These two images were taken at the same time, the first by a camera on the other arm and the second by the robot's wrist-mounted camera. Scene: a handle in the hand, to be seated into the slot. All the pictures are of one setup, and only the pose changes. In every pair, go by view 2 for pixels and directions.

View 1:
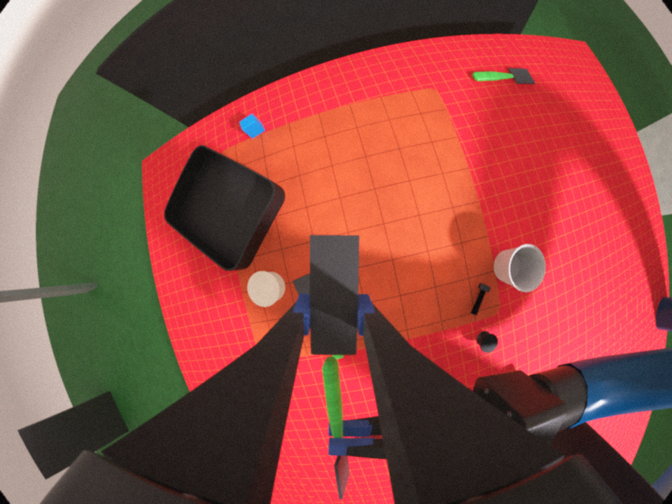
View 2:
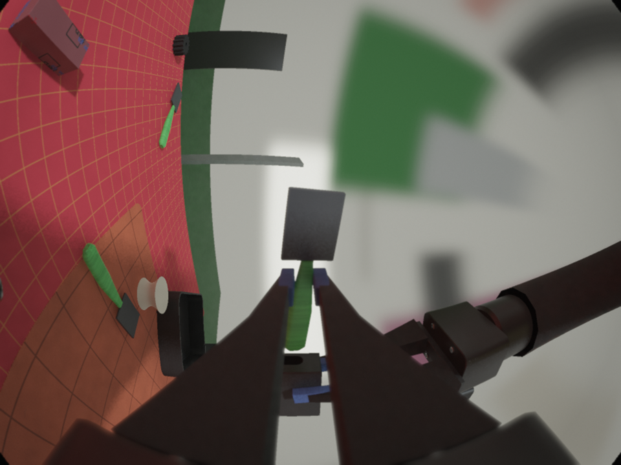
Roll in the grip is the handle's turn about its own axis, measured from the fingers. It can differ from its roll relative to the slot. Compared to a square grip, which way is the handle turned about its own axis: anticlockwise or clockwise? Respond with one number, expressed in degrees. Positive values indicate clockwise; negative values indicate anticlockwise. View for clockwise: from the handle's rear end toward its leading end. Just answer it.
-13
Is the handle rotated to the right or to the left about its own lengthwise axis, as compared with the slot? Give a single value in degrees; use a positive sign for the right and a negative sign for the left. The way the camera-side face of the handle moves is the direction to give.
12
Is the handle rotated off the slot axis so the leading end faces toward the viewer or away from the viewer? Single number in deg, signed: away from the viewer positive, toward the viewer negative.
6
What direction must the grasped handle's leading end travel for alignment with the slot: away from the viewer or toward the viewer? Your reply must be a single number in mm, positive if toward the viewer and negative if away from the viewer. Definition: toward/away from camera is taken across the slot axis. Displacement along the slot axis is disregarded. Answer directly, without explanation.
0.0
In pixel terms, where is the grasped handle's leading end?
[293, 348]
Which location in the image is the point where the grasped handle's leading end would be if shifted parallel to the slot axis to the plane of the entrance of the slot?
[294, 360]

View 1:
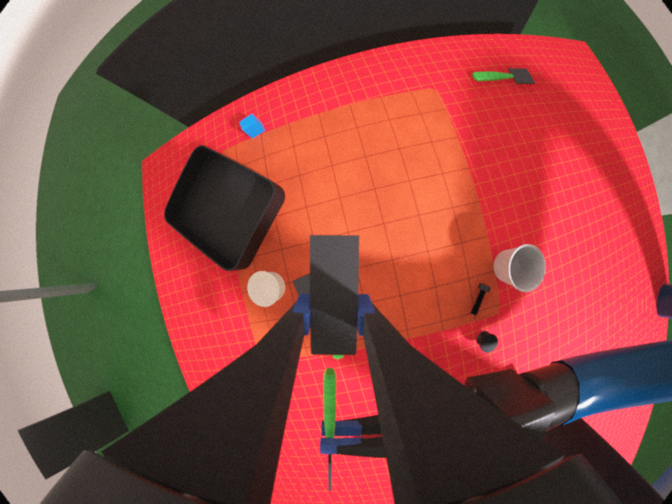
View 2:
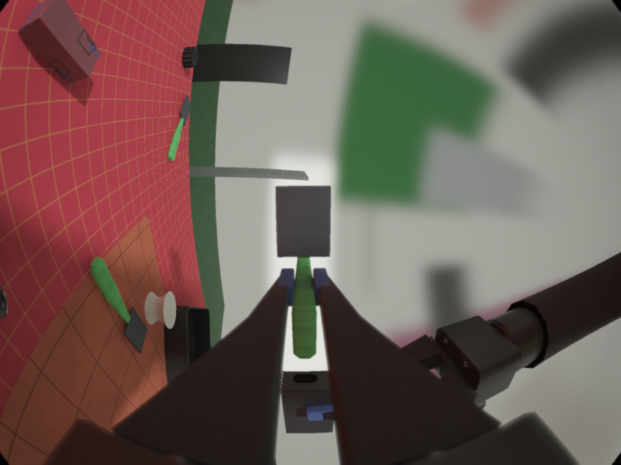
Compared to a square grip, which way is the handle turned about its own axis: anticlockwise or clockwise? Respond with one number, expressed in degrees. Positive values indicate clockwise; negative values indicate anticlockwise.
0
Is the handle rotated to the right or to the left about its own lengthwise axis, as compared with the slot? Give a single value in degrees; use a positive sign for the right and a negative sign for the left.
0
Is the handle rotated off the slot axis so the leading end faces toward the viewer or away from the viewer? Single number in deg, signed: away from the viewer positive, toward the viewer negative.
0
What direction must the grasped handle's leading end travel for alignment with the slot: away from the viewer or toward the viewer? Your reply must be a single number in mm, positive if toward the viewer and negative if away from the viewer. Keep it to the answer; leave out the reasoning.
0.0
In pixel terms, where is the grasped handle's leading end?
[304, 356]
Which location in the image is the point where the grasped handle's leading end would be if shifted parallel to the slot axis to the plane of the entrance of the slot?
[305, 378]

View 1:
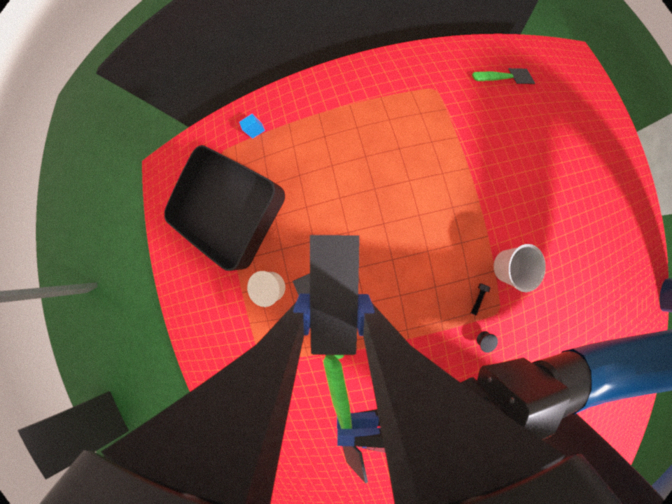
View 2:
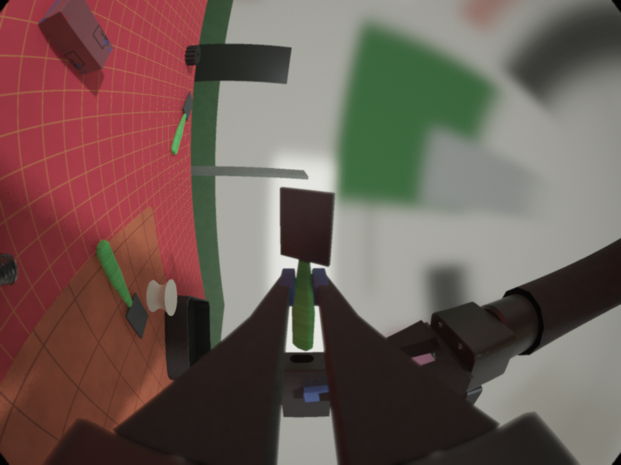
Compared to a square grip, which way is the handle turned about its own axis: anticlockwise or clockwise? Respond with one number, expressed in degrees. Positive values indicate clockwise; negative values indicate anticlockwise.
27
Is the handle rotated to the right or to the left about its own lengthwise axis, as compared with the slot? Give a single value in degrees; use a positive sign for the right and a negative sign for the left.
-27
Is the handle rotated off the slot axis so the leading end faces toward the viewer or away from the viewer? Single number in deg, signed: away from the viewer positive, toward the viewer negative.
11
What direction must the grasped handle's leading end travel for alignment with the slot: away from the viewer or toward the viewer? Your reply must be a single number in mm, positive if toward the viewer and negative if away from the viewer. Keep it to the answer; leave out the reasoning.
-0.6
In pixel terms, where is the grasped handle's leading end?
[302, 347]
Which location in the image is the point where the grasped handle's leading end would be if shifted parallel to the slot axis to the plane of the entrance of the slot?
[302, 359]
